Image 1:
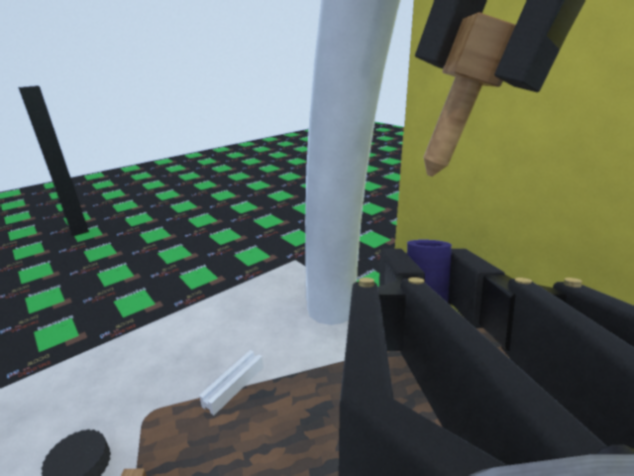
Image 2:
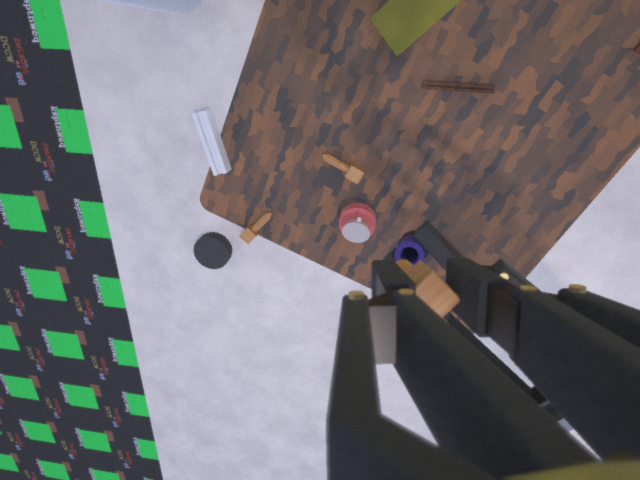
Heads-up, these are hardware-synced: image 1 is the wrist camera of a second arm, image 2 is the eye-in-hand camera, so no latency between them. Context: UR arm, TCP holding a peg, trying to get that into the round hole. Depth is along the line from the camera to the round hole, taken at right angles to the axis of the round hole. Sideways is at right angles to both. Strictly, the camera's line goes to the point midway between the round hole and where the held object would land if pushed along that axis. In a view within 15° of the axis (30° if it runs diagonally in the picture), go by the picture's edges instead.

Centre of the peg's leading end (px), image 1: (429, 175)
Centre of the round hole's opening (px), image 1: (429, 243)
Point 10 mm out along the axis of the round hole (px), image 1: (430, 219)
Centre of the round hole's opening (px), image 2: (409, 255)
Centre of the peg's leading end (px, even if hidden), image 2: (399, 266)
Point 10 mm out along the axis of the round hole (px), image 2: (407, 259)
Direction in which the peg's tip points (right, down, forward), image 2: [-0.02, -0.17, 0.98]
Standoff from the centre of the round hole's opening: 27.4 mm
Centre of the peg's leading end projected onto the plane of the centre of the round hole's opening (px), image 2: (406, 254)
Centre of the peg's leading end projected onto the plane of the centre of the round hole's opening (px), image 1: (426, 242)
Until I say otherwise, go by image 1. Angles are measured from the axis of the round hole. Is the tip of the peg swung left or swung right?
It's swung left.
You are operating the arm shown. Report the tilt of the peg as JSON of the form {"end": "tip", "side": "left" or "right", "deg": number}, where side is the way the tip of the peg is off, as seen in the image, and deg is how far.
{"end": "tip", "side": "left", "deg": 19}
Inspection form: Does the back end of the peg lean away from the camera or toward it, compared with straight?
The back end leans 9° toward the camera.
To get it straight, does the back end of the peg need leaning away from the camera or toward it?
Away from the camera
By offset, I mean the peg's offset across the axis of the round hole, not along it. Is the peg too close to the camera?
No.
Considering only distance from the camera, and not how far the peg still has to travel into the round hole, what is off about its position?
It is too far from the camera
